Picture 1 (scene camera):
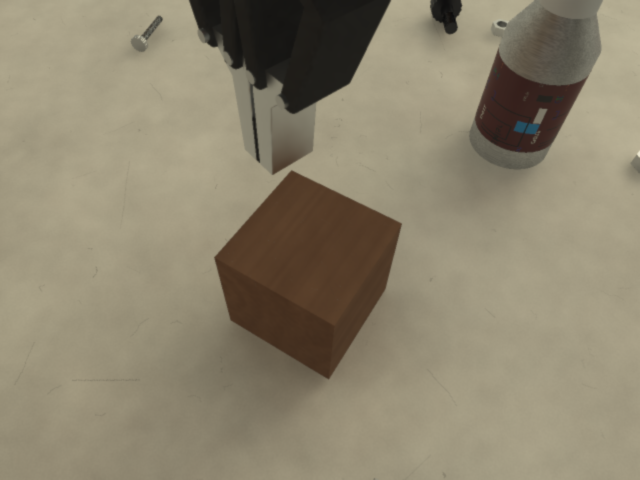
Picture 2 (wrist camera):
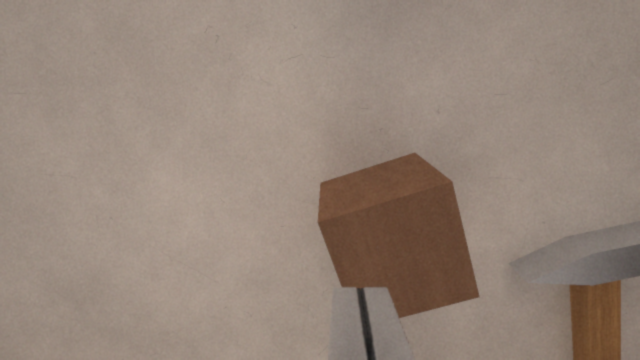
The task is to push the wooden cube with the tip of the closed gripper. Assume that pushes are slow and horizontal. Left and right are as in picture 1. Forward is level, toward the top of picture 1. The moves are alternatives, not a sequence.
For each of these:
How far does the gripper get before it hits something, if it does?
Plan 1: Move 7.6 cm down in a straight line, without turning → About 3.7 cm
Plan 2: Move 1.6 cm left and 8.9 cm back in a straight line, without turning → All the way
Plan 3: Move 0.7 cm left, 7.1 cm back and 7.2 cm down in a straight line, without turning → About 5.2 cm
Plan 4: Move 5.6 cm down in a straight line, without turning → About 3.7 cm
